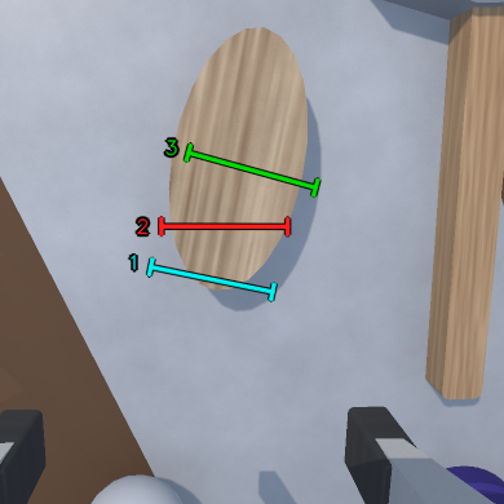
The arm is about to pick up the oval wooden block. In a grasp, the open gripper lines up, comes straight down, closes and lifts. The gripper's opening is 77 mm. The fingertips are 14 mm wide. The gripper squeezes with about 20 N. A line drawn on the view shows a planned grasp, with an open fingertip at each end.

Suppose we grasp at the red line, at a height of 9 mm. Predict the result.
It's held firmly, and lifts cleanly.
